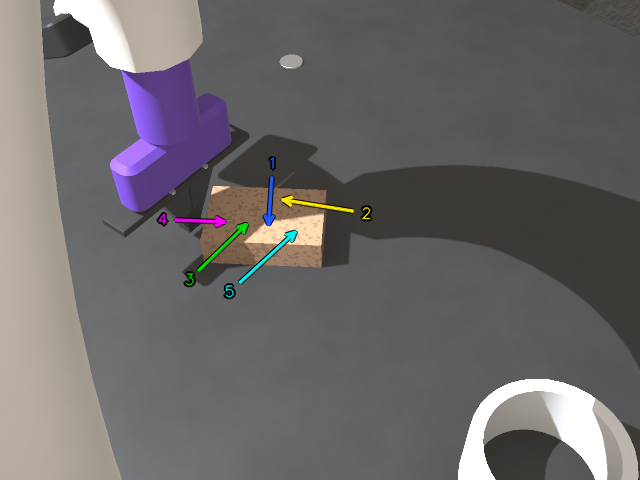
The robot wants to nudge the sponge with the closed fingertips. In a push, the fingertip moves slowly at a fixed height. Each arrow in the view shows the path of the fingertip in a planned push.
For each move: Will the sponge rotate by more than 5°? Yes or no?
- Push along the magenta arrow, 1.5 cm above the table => No
